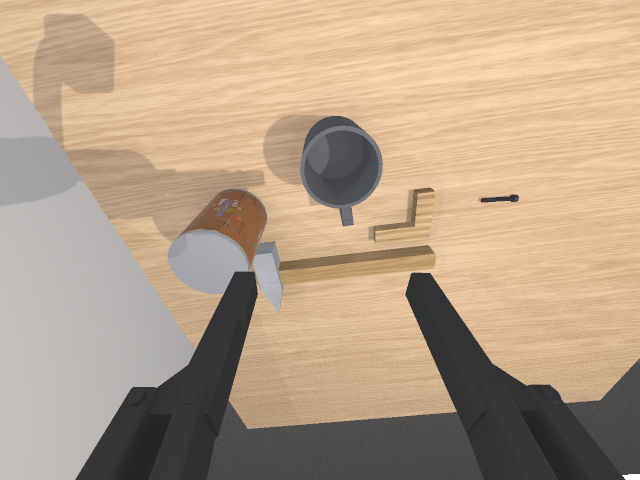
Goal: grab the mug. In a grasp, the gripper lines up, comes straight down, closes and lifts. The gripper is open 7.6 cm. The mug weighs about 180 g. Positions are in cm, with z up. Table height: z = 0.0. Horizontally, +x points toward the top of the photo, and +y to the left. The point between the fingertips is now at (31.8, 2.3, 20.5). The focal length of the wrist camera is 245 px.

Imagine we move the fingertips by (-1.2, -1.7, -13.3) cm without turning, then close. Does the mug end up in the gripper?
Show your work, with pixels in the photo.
Open fingertips: (302, 200) and (379, 201)
Their height above the table: 7.2 cm
Way in: clear.
The fingers overlap it by 1.0 cm from their tips.
They only catch its edge, so the first finger pushes it aside.
Answer: No.

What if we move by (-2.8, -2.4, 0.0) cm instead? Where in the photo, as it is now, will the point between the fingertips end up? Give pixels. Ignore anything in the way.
(374, 320)

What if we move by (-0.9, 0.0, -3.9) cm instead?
(328, 252)
